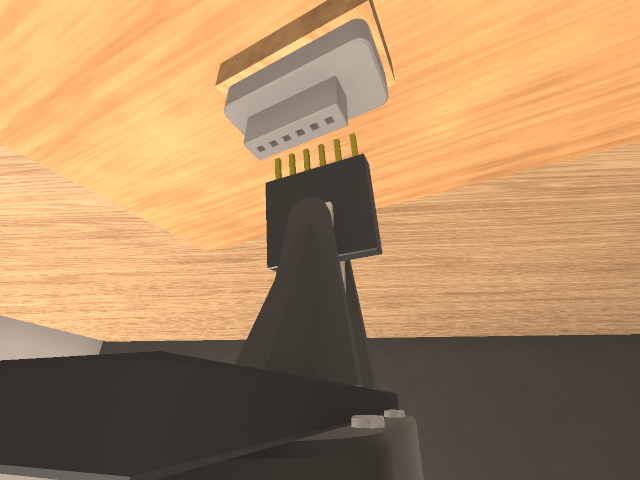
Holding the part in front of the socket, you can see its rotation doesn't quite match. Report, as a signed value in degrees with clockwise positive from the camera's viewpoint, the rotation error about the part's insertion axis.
+4 degrees

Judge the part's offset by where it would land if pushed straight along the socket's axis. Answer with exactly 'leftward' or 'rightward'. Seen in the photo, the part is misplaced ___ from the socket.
rightward

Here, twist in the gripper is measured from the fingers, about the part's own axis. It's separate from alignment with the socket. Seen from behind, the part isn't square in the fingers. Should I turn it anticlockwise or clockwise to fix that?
clockwise

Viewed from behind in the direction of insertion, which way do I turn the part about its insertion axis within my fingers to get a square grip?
Clockwise

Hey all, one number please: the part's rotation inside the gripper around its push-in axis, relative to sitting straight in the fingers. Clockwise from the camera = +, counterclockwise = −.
-4°

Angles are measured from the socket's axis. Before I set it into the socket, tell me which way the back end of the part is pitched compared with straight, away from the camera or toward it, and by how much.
Away from the camera by 9°

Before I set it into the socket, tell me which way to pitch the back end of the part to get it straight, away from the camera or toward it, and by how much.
Toward the camera by 9°

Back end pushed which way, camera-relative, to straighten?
Toward the camera.

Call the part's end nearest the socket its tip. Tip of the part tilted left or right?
Left

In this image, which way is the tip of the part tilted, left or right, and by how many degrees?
Left, 5 degrees

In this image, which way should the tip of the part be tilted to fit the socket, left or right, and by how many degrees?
Right, 5 degrees
